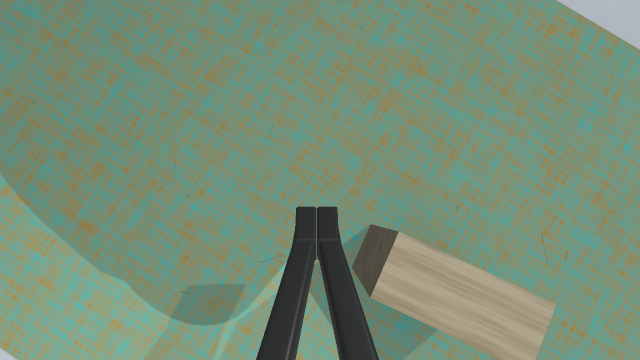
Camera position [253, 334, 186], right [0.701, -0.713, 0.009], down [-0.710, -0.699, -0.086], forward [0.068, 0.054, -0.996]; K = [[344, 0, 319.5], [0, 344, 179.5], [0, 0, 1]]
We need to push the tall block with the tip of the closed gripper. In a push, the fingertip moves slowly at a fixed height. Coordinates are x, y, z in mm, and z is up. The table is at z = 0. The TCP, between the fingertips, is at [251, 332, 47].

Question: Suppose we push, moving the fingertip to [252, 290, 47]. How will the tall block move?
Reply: It slides, and turns counterclockwise by about 35° (seen from above).

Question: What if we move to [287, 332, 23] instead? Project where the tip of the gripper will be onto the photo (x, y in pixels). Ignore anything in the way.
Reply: [369, 162]

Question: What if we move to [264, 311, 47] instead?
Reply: [375, 230]

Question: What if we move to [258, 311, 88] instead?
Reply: [387, 254]

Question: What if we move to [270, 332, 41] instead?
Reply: [348, 185]

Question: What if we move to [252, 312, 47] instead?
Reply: [353, 248]

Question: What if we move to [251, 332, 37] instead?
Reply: [316, 217]
